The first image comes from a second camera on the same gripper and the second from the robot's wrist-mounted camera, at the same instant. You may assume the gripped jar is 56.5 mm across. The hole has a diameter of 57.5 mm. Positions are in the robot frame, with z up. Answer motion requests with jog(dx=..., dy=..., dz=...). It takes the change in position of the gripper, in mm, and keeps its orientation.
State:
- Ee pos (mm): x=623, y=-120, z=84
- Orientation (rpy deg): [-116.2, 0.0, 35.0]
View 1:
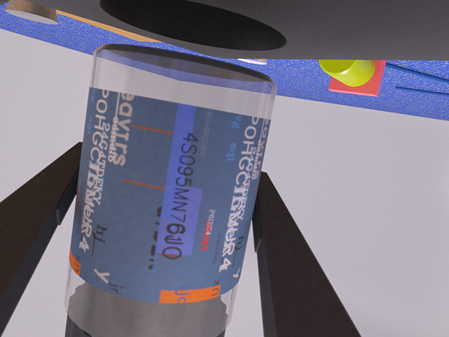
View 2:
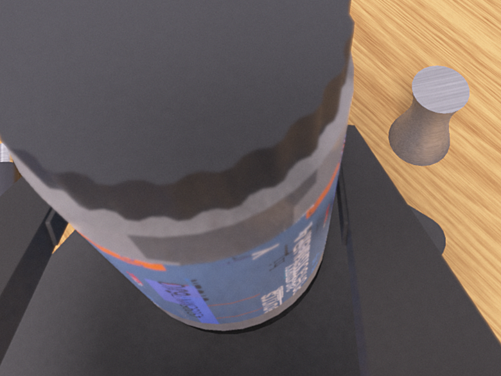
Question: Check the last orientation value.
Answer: [-116.2, 0.0, 35.0]

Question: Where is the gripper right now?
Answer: x=623, y=-120, z=84

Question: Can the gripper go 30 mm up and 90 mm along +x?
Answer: jog(dx=90, dy=0, dz=30)
